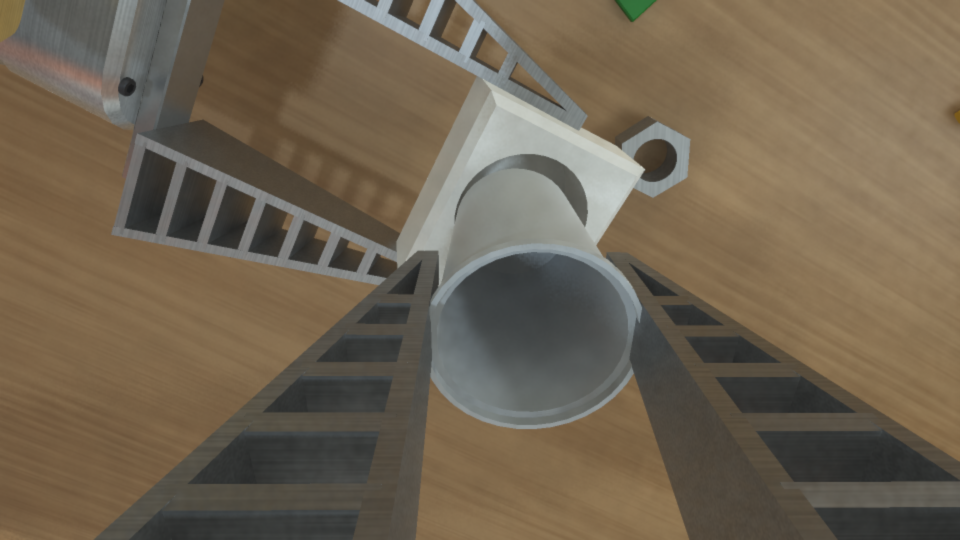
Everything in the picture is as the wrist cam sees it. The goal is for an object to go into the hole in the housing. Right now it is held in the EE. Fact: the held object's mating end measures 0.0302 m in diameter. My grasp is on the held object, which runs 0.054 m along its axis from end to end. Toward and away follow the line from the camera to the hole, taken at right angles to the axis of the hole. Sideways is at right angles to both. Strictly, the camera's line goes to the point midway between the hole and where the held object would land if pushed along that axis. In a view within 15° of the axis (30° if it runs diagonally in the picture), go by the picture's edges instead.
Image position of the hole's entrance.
(522, 220)
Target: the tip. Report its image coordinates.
(513, 224)
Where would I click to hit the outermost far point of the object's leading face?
(536, 270)
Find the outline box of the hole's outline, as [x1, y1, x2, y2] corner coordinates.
[454, 153, 587, 278]
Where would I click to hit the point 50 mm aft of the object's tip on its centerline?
(531, 332)
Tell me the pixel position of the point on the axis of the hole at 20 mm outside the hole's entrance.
(540, 254)
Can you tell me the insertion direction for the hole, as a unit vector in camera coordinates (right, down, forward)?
[-0.16, -0.48, 0.86]
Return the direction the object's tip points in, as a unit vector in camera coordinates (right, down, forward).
[-0.02, -0.46, 0.89]
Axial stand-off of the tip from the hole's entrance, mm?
2 mm
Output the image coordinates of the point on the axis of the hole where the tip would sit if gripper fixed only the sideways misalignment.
(523, 223)
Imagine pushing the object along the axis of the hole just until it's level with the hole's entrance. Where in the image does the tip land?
(512, 220)
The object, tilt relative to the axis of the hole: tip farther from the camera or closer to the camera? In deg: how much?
Farther, 5 deg
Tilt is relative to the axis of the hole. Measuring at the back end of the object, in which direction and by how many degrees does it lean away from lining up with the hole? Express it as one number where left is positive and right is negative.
+6°
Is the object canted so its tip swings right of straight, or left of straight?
Right
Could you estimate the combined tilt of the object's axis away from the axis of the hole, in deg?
8 deg
